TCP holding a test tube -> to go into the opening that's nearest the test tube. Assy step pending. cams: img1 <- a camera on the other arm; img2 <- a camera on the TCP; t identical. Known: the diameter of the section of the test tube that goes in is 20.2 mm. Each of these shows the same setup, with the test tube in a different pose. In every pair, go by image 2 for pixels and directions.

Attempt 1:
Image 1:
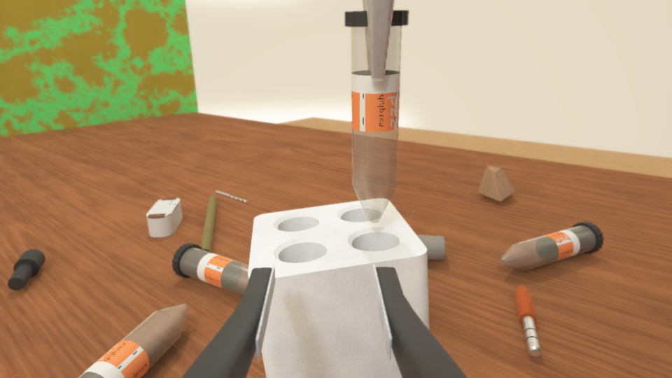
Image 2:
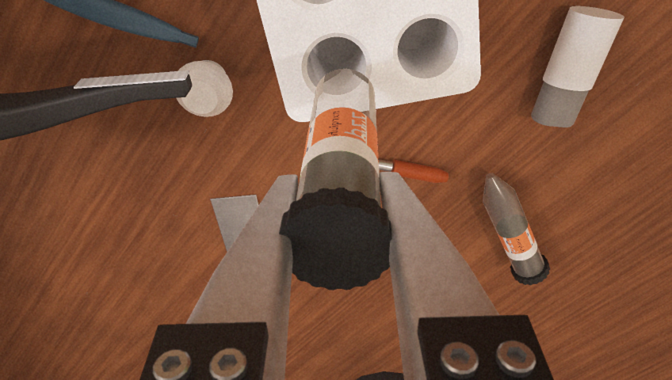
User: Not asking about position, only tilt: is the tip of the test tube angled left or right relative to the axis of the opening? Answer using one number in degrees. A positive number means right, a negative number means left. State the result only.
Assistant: 3

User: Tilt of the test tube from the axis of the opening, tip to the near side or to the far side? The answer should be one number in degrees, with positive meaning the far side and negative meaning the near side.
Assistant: -4
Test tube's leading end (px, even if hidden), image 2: [346, 75]
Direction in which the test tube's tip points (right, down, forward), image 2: [0.04, -0.60, 0.80]

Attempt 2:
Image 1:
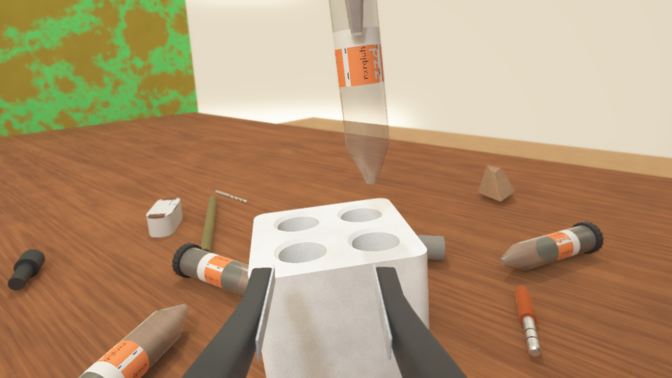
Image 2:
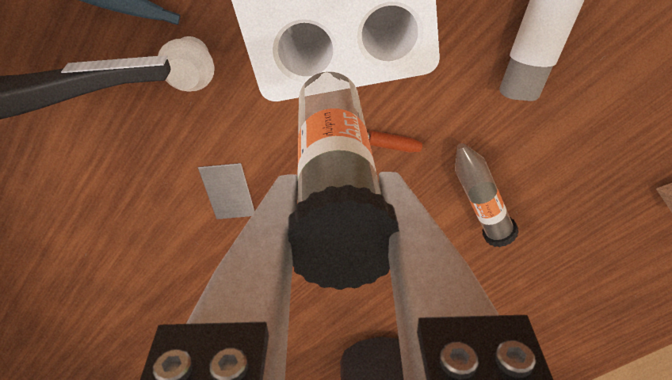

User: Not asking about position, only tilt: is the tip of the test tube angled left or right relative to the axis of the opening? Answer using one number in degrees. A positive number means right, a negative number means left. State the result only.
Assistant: -2

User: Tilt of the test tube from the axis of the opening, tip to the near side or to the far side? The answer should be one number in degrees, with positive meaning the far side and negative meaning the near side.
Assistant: 2
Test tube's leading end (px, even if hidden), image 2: [326, 79]
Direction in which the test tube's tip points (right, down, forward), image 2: [-0.06, -0.58, 0.81]

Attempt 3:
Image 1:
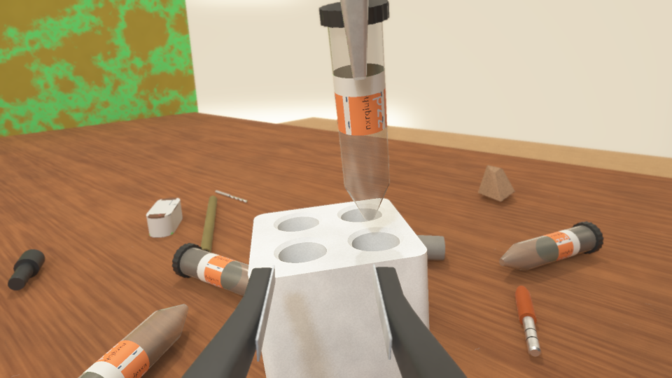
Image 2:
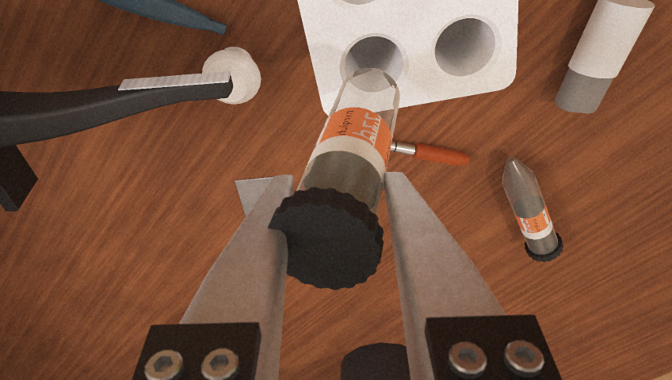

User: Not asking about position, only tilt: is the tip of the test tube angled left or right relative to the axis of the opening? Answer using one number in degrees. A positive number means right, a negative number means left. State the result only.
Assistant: 11

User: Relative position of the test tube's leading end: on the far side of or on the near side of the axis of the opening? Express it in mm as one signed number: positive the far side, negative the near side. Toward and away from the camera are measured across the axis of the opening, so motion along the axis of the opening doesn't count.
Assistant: -2.0
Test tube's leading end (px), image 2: [376, 74]
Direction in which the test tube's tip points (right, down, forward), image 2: [0.19, -0.59, 0.78]

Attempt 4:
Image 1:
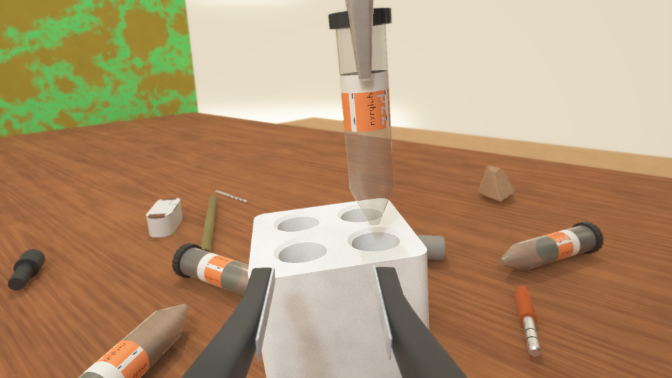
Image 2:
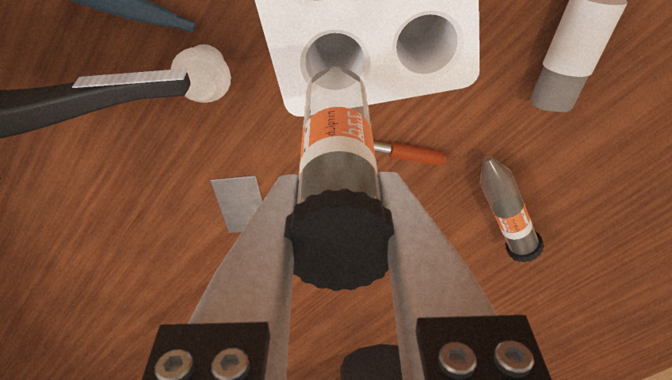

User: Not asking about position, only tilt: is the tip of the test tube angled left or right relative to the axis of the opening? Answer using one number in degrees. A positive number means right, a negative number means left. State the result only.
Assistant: 0

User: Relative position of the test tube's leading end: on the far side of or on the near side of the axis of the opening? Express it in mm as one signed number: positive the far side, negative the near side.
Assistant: 0.0

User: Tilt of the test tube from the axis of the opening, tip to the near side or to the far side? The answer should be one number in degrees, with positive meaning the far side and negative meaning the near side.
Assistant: 0
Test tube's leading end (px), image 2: [335, 73]
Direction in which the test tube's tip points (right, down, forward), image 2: [-0.01, -0.60, 0.80]

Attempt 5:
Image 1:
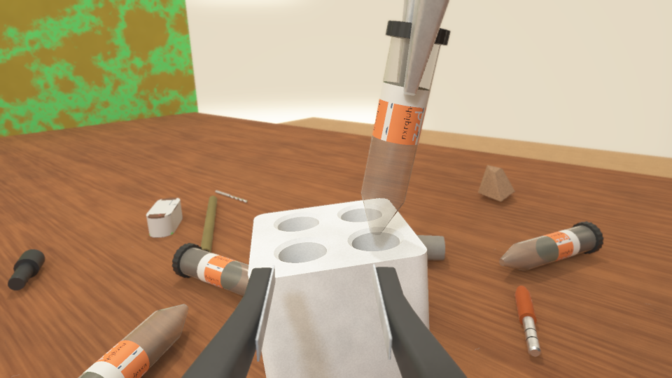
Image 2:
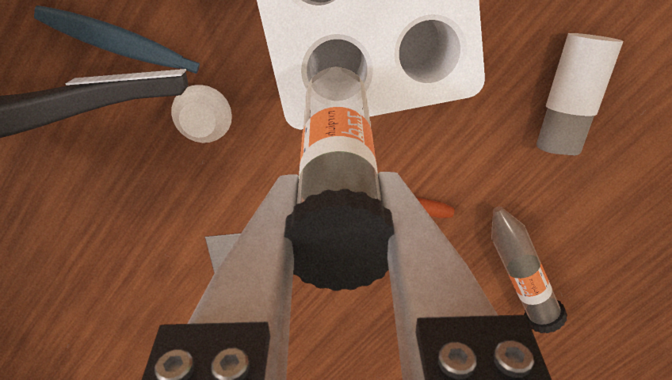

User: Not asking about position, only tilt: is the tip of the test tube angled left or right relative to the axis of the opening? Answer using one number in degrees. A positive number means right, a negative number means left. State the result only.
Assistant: 0

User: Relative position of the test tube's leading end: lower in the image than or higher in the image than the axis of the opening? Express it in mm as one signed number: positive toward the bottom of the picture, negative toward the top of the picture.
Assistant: 0.1

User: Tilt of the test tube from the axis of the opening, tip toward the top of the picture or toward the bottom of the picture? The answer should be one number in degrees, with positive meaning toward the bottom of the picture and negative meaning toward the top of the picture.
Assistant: -15
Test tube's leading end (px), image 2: [335, 73]
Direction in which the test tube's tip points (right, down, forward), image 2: [-0.01, -0.60, 0.80]

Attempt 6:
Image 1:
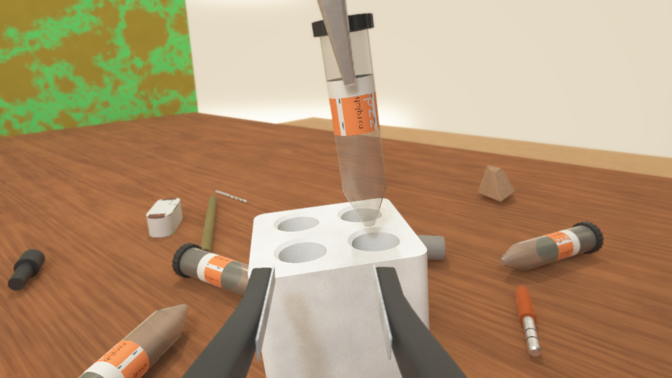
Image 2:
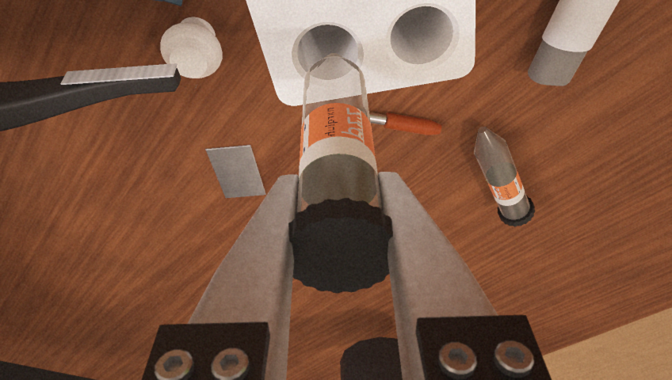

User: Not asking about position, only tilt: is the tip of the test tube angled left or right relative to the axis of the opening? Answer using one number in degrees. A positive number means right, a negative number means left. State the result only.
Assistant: 0

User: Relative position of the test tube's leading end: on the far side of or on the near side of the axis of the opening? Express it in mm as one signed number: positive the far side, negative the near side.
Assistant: -2.2

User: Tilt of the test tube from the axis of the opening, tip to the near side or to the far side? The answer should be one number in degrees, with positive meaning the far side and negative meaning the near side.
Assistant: 3
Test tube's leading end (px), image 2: [333, 59]
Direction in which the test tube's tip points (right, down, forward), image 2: [-0.02, -0.67, 0.74]
